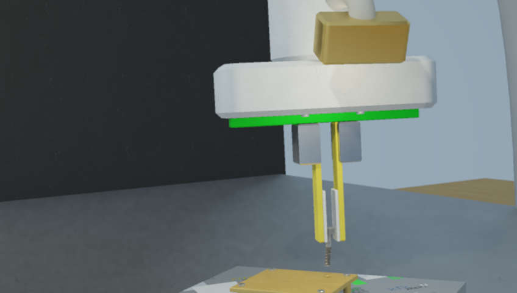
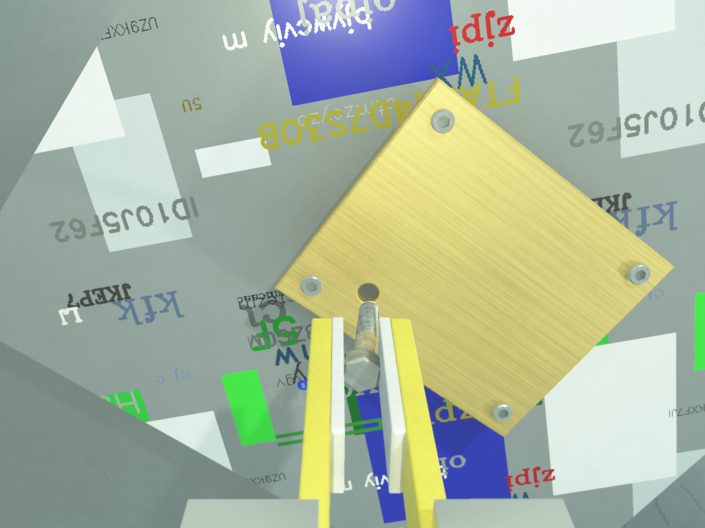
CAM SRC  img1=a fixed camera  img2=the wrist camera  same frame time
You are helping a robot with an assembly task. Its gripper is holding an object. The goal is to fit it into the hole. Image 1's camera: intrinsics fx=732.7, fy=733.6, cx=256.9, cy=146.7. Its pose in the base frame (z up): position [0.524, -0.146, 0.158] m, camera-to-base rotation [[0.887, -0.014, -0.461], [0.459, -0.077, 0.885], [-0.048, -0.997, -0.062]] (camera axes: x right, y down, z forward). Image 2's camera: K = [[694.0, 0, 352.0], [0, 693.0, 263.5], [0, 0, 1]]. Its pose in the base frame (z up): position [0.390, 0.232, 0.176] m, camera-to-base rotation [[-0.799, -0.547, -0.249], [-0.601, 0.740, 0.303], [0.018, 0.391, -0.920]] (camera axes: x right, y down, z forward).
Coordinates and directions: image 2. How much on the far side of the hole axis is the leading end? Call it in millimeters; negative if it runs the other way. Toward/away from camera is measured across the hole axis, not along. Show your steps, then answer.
Image 2: leading end at (369, 309), hole at (368, 293)
Image 1: leading end at (327, 265), hole at (327, 276)
Let g be the gap along the axis, d the offset away from image 2's camera, and s the offset to the right in image 2
s ≈ -0.1 mm
In image 2 it looks 3.1 mm out along the axis: 0.43 g + 0.9 d = 3.1
In image 1 it looks 6.9 mm out along the axis: 0.97 g + 0.22 d - 0.08 s = 6.9
Solving: g = 7.1 mm, d = 0.1 mm
So: 0.1

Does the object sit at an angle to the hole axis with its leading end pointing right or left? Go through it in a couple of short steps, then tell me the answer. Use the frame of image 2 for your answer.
Leading end at (369, 309)
20 mm back along its center line: (362, 362)
If it were straight, that would be at (374, 361)
The difference has a component of 11.4 px left
At about 5.8 px/mm, that's 11.4 / 5.8 = 2.0 mm
Its back end leans asin(2.0 / 20) = 6° that way, so its leading end points right
So: right

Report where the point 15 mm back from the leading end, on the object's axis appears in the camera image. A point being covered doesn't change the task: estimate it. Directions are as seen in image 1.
(328, 241)

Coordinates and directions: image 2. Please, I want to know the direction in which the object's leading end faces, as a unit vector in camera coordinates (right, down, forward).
[0.08, -0.40, 0.91]

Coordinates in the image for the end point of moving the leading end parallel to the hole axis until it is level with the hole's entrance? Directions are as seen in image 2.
(368, 293)

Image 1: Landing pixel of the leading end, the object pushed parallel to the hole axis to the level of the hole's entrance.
(327, 276)
